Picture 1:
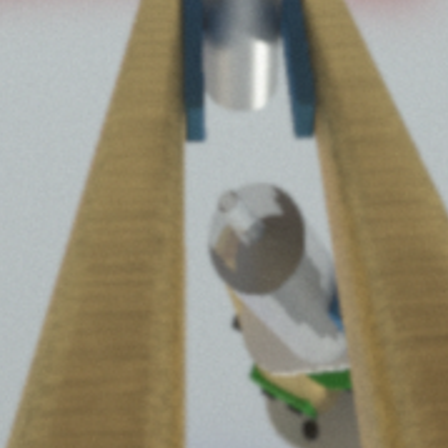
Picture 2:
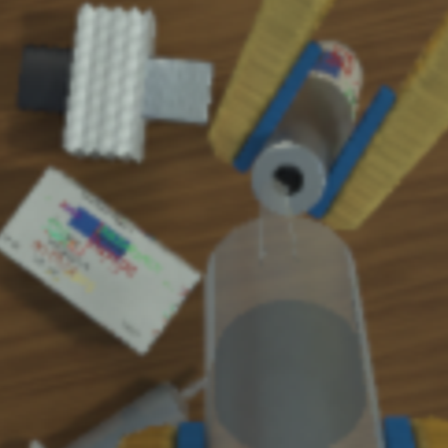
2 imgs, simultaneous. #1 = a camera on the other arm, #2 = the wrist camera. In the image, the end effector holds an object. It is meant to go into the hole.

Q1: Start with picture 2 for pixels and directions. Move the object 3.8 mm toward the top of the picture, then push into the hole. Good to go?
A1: Not yet. That move goes the wrong way. Tilt the object's rear end 7° to the left and 20° toward the top of the picture, pivoting on its tip. Shift the object 3.8 mm toward the bottom of the picture. Then push it straight in.
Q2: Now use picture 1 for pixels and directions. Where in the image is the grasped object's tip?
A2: (227, 201)
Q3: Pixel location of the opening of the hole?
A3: (240, 80)
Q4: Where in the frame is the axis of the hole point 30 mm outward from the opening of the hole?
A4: (238, 203)
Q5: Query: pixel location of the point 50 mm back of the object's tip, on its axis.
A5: (297, 287)
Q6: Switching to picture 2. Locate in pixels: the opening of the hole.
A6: (287, 180)
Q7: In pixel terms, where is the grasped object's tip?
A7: (273, 191)
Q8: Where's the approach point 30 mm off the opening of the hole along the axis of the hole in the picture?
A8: (268, 233)
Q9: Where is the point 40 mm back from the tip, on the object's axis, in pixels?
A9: (291, 411)
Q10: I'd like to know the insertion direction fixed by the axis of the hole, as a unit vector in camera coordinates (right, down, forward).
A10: [0.09, -0.12, 0.99]
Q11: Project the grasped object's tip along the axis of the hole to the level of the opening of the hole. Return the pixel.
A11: (288, 154)
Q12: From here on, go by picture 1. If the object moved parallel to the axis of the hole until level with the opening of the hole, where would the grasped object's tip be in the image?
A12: (228, 101)
